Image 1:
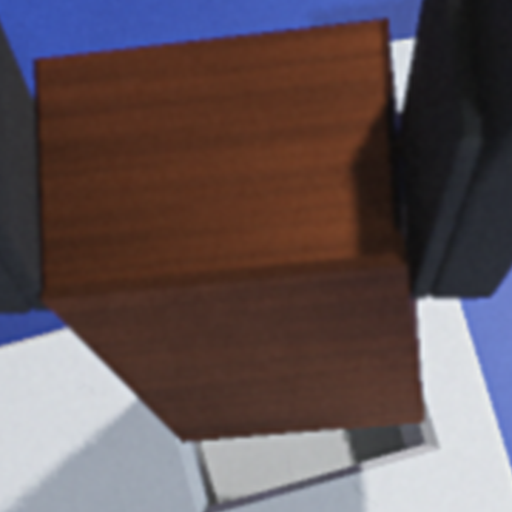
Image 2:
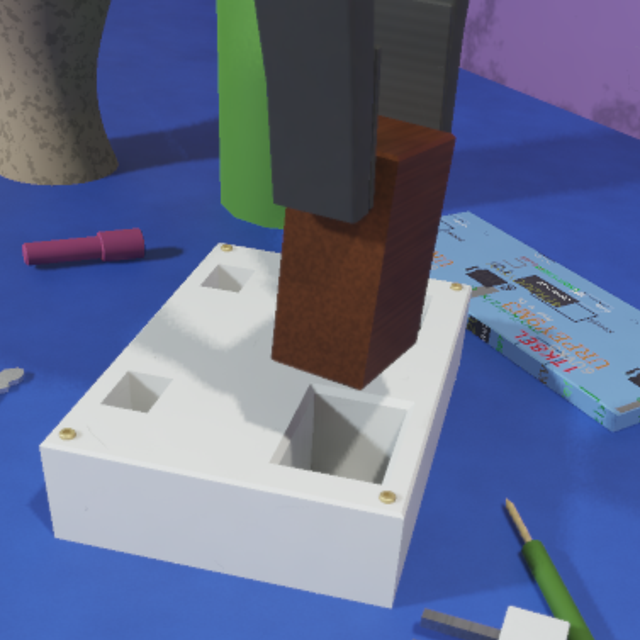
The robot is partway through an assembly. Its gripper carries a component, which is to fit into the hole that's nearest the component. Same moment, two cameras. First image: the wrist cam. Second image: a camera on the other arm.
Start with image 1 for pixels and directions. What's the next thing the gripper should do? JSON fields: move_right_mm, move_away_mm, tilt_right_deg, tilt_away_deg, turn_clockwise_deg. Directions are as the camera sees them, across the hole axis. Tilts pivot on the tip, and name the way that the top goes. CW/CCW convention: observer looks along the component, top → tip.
{"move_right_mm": -1.8, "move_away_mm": 1.1, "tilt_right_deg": 6, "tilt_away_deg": -2, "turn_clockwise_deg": -13}
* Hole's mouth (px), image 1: [294, 394]
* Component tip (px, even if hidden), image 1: [299, 351]
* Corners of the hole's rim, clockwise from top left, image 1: [162, 348], [380, 287], [426, 441], [206, 504]
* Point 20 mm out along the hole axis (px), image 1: [287, 357]
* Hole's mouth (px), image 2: [346, 430]
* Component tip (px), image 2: [346, 353]
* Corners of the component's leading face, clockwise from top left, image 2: [275, 361], [335, 321], [412, 346], [359, 390]
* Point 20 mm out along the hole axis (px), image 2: [351, 369]
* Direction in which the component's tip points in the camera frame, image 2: [-0.15, 0.82, 0.55]
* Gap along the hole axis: 26 mm
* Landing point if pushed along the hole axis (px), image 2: [340, 433]
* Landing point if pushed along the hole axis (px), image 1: [305, 399]

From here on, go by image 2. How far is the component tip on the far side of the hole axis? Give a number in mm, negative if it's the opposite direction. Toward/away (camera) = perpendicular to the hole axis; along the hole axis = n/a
-1
